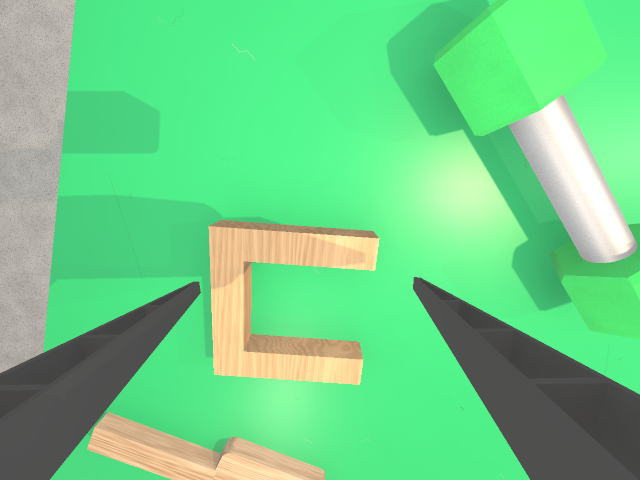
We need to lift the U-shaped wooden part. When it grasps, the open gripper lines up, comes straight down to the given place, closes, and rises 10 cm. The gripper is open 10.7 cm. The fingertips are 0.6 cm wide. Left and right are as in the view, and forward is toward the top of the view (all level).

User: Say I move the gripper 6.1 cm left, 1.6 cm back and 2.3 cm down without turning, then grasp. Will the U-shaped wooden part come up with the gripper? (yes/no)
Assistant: no

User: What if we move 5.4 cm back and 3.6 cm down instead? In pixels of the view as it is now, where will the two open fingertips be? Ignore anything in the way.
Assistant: (232, 337) and (389, 334)

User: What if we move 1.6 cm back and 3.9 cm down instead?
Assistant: (229, 284) and (391, 280)
